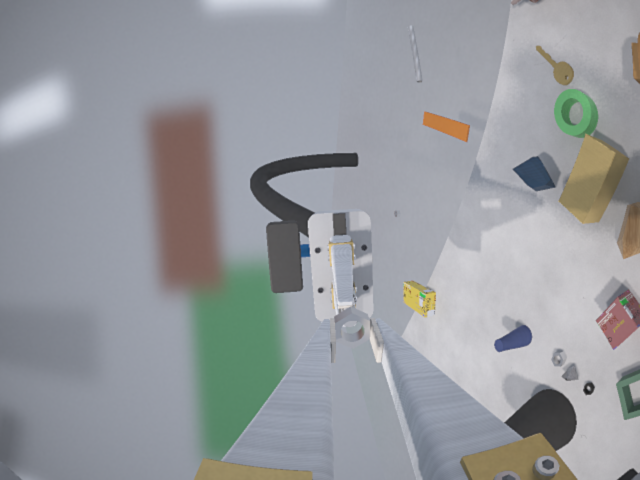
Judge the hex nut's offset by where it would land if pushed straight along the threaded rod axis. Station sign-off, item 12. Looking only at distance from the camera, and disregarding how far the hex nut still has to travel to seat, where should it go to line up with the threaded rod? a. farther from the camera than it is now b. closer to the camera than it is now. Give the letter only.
a
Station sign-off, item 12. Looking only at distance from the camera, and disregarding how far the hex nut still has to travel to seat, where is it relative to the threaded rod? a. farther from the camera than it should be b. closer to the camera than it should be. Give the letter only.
b
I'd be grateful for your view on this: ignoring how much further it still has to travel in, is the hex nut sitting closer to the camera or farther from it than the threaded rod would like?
closer
